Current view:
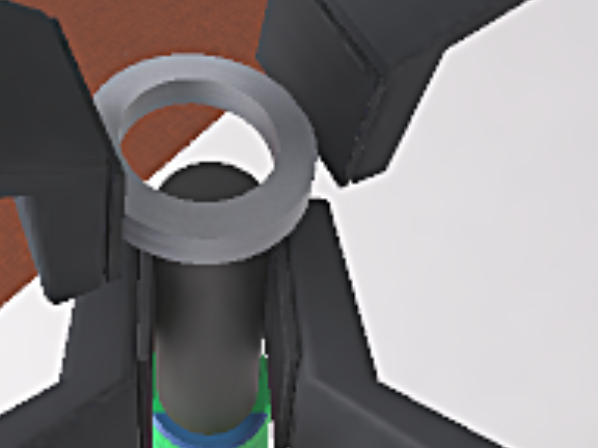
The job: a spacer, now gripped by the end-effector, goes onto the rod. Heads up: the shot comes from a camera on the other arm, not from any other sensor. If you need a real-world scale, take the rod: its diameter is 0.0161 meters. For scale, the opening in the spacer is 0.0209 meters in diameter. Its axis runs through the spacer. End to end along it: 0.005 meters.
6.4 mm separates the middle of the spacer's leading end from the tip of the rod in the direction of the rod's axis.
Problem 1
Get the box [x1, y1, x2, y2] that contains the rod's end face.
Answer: [153, 161, 272, 261]
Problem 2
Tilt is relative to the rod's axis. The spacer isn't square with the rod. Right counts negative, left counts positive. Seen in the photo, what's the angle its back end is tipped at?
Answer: -4.0°
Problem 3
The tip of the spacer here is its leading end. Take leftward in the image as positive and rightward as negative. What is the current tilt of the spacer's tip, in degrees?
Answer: 4.0°
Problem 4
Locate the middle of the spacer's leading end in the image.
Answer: [195, 160]
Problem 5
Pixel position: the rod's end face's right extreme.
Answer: [272, 211]
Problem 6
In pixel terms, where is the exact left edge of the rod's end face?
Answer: [152, 205]
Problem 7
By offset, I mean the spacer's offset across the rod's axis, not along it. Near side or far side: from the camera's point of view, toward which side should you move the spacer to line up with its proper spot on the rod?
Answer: Near side
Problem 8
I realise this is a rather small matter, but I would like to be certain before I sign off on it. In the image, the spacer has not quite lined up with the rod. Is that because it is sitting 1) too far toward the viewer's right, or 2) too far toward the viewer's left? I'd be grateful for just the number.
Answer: 2
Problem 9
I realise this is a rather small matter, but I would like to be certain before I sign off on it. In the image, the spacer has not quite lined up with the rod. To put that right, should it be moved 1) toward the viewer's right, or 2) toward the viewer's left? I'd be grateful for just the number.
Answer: 1
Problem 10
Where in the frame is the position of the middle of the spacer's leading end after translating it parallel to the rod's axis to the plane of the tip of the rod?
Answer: [195, 194]
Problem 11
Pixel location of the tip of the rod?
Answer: [212, 208]
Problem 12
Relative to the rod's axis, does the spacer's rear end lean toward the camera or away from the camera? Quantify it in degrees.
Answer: toward, 0.4°
